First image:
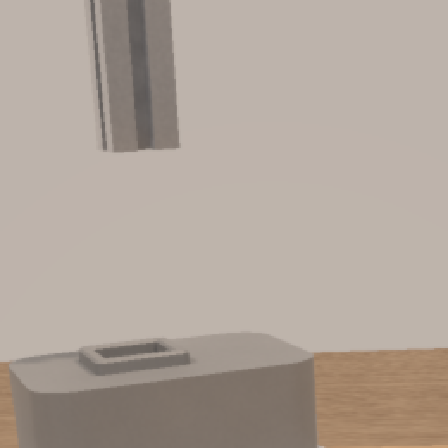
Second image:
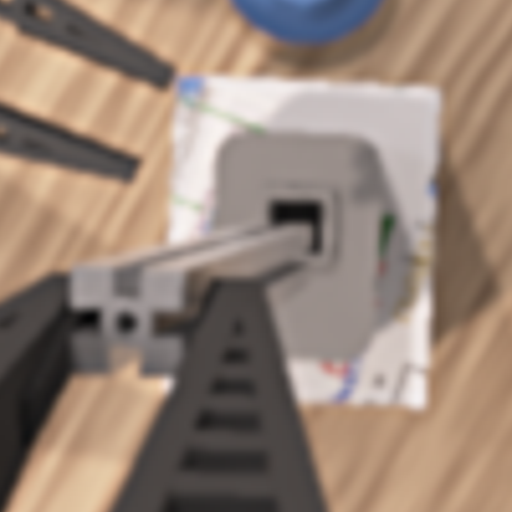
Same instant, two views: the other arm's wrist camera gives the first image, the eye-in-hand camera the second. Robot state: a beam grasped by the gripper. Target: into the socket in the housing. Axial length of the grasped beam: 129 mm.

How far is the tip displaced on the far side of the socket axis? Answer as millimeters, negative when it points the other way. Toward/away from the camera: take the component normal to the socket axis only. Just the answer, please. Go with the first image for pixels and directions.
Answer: +0.4
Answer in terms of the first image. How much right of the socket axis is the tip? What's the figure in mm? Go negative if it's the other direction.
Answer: +3.7
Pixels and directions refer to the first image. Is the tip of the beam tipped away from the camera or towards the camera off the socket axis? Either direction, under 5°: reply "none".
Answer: none
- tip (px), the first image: x=138, y=149
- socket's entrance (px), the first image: x=132, y=348
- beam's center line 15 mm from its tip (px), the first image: x=129, y=40
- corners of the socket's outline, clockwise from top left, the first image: x=92, y=347, x=156, y=339, x=173, y=349, x=106, y=357
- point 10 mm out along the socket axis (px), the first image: x=126, y=283
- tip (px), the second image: x=281, y=253
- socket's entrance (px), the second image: x=296, y=227
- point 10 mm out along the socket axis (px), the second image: x=292, y=228
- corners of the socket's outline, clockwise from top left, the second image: x=269, y=198, x=324, y=201, x=322, y=255, x=267, y=253
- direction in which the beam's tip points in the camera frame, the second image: [0.02, -0.05, 1.00]
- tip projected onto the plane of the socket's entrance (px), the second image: x=293, y=246
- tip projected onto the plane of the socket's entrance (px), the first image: x=156, y=346
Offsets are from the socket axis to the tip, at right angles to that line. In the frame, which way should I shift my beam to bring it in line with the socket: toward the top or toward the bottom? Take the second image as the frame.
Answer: top
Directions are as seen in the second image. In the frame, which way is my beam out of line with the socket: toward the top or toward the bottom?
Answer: bottom
